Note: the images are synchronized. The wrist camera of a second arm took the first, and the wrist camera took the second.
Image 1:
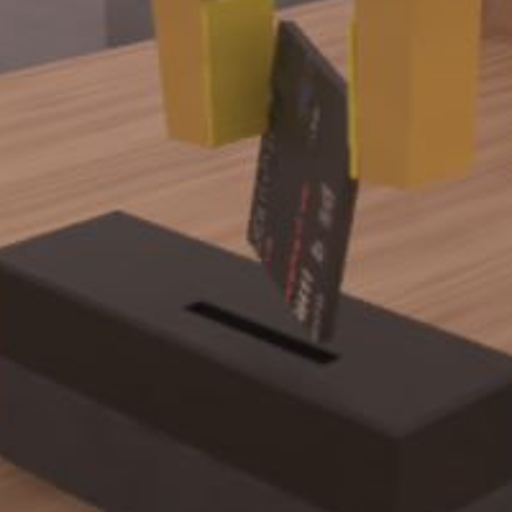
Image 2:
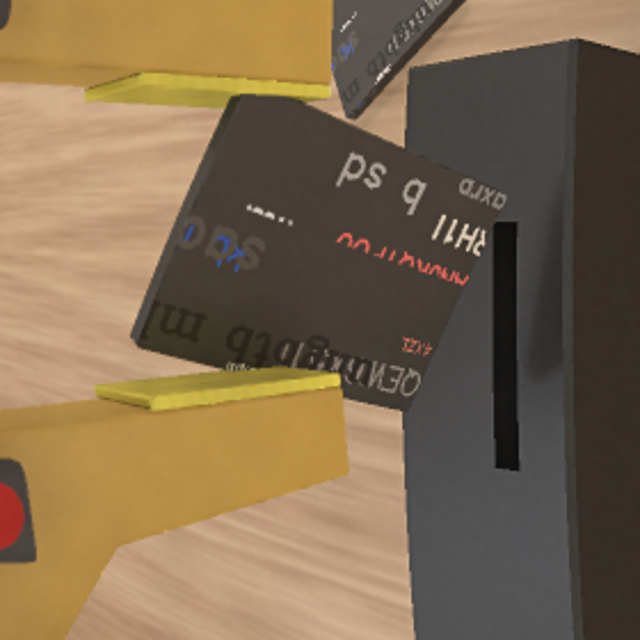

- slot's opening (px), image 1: (259, 331)
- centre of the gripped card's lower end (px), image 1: (287, 289)
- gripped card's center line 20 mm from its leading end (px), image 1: (309, 150)
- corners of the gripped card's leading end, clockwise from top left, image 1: (246, 240), (260, 238), (331, 342), (315, 344)
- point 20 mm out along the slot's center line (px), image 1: (259, 184)
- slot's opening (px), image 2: (504, 346)
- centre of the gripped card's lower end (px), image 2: (451, 301)
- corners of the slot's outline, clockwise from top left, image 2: (492, 222), (517, 221), (519, 471), (495, 468)
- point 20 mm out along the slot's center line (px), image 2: (350, 350)
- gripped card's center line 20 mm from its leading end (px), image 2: (294, 249)
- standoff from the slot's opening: 7.1 mm
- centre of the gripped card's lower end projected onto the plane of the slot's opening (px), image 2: (502, 302)
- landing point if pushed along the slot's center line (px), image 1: (286, 341)

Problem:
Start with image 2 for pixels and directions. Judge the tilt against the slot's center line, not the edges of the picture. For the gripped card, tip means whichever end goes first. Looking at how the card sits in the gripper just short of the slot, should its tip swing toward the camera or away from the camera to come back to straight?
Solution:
Its tip should swing 2° toward the camera.

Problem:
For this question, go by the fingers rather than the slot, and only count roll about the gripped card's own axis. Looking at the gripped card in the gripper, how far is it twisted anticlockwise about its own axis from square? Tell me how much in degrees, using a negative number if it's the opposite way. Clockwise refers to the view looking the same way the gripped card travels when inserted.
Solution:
-24

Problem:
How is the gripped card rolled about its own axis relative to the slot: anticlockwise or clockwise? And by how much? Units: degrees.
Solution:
clockwise, 24°

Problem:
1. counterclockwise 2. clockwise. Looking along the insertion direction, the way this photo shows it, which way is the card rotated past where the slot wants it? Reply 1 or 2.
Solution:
2

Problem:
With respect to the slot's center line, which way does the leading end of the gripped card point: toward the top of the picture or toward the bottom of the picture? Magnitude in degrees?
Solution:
down, 12°
